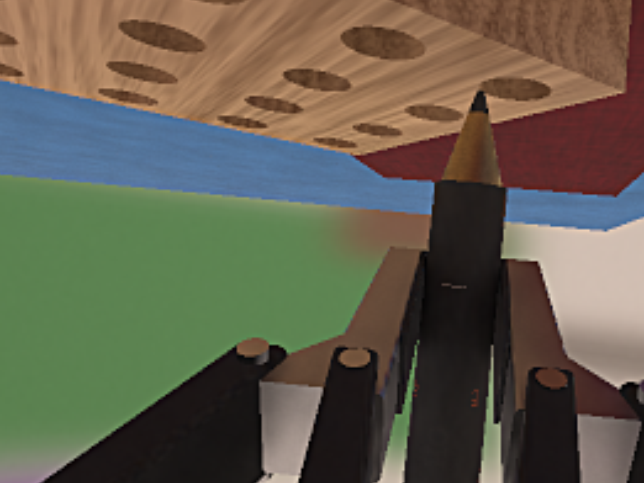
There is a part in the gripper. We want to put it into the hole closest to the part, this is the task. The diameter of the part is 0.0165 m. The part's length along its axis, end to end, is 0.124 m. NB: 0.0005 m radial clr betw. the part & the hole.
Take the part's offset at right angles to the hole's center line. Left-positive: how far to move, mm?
-8.0 mm

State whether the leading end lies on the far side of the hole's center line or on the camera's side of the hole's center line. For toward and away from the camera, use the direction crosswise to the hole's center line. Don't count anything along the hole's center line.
Camera's side

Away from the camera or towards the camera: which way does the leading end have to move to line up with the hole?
Away
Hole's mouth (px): (515, 89)
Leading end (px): (480, 91)
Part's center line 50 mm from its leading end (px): (458, 311)
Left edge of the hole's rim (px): (479, 86)
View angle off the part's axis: 74 degrees
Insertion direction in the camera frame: [0.10, -0.99, 0.11]
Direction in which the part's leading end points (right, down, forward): [0.10, -0.99, 0.08]
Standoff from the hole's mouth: 0.37 cm
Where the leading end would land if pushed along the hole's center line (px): (482, 75)
